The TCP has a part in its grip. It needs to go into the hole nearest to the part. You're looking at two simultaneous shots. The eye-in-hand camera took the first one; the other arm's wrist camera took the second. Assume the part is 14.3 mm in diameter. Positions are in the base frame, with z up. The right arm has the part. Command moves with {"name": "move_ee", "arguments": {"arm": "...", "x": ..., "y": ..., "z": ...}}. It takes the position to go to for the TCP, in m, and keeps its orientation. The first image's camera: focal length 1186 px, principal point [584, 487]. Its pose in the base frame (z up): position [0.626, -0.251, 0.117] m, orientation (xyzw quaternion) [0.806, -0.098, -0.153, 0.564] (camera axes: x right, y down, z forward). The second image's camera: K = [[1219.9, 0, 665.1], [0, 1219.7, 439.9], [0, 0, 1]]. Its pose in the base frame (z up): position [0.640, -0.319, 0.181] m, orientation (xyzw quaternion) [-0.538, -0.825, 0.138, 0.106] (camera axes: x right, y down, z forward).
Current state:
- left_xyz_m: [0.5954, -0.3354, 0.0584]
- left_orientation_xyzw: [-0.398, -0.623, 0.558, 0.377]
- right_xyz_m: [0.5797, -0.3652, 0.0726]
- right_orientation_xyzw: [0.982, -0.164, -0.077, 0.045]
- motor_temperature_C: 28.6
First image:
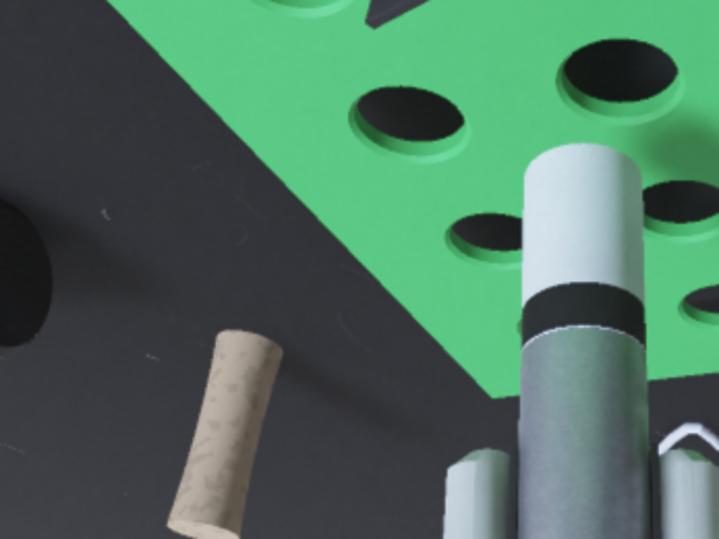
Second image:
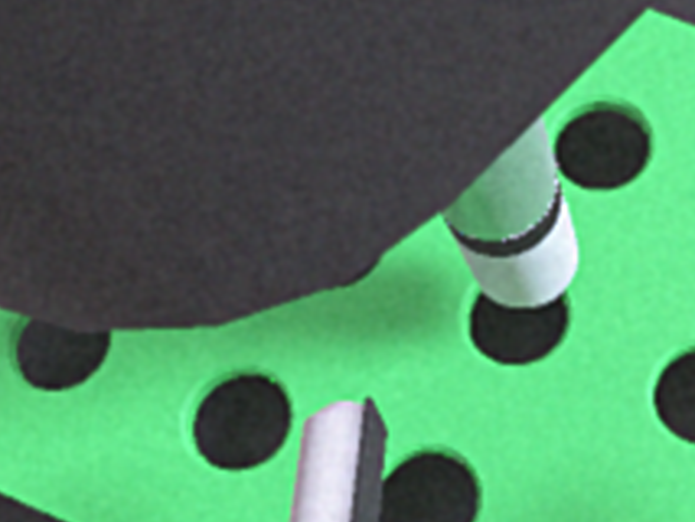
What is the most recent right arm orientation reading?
[0.982, -0.164, -0.077, 0.045]
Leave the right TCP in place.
{"name": "move_ee", "arguments": {"arm": "right", "x": 0.5797, "y": -0.3652, "z": 0.0726}}
